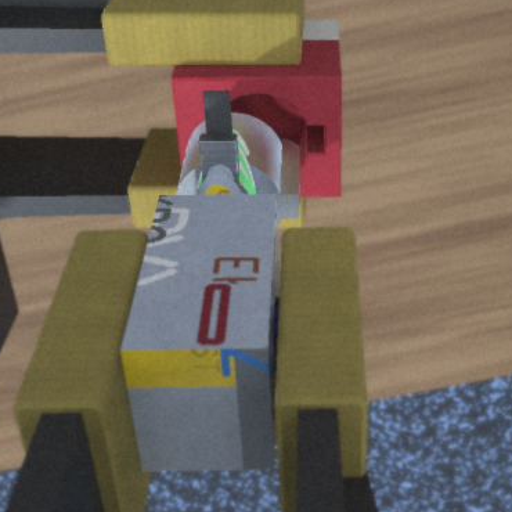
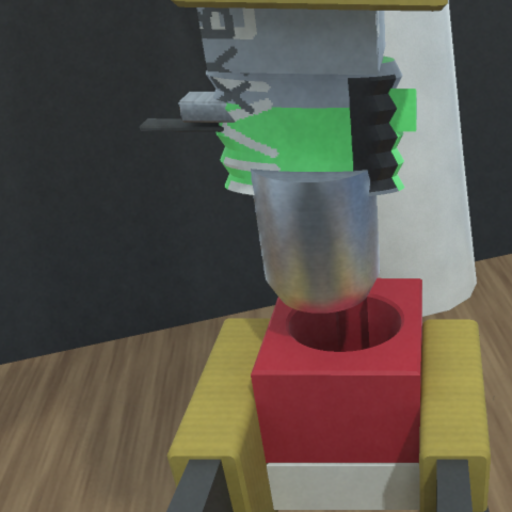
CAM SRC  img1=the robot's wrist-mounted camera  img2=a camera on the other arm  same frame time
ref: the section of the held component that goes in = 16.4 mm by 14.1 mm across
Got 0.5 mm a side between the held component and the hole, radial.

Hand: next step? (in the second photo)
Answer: Shift the held component 2.3 mm right and 2.8 mm away from the camera. Then push it straight in.
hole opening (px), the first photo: [259, 141]
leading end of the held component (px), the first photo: [236, 148]
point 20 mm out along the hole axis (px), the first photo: [253, 209]
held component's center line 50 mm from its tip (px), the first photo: [207, 374]
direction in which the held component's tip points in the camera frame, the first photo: [-0.02, -0.60, 0.80]
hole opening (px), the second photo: [345, 319]
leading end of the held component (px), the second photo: [324, 290]
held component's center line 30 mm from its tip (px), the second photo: [300, 30]
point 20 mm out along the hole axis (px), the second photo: [334, 174]
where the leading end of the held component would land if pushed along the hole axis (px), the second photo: [328, 331]
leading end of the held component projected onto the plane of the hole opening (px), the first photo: [239, 130]
